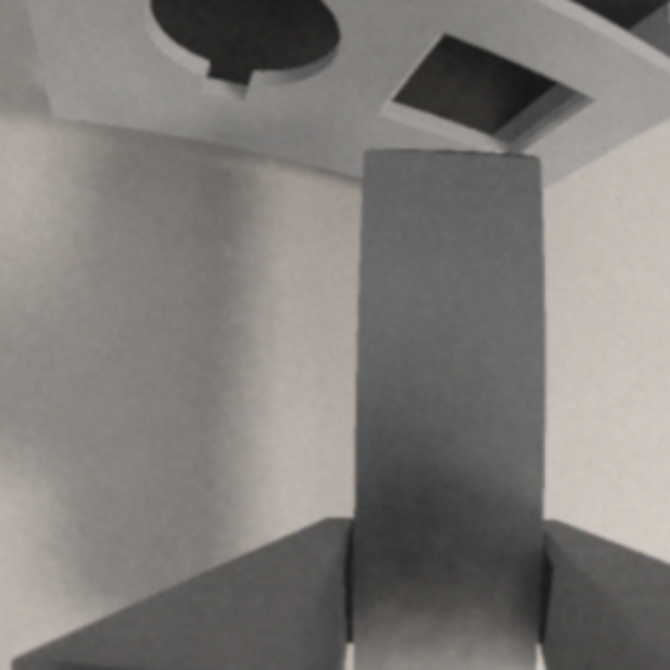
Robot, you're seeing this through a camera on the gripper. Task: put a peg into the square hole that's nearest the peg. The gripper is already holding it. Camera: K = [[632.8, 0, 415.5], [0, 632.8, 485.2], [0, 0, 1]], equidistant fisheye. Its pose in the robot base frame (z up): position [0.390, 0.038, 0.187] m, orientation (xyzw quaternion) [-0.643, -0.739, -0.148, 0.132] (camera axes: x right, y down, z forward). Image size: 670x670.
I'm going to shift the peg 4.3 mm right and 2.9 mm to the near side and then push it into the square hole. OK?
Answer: No. Tilt the peg's back end 7° left and 3° to the near side, pivoting on its leading end. Roll it 22° clockwise, as seen from its back end. Then make that move, and push it straight in.

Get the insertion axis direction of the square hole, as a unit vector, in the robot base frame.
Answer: [-1.00, 0.00, 0.00]

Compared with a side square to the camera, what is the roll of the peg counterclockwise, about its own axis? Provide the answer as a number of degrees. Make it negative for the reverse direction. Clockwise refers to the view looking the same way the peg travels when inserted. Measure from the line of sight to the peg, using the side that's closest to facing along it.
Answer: -4

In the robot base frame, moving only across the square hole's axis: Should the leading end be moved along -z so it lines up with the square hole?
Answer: No

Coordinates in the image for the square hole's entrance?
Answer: (480, 104)

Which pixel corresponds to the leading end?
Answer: (447, 182)

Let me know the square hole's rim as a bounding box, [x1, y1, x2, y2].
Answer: [382, 36, 589, 157]

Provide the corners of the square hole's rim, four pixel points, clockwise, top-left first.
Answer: (444, 36), (589, 99), (508, 157), (382, 114)

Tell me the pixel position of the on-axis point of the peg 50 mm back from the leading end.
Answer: (445, 443)

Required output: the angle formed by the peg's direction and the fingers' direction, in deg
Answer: 74°

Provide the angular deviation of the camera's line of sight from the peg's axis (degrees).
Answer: 65°

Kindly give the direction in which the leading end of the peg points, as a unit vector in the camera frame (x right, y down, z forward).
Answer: [0.02, -1.00, -0.05]

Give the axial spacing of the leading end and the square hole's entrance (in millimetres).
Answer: 17.8 mm

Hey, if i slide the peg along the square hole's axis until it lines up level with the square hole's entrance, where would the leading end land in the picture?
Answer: (458, 109)

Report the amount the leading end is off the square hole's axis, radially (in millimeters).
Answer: 5.2 mm
